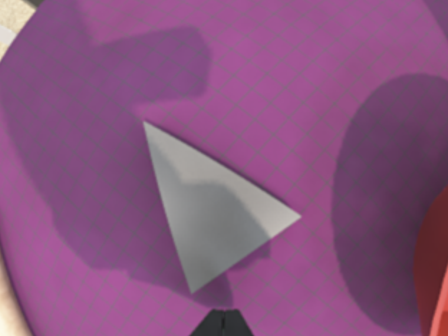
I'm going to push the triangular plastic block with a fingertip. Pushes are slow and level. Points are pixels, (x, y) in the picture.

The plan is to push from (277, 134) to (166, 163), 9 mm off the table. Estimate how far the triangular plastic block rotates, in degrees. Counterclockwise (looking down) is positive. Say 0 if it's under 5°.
25
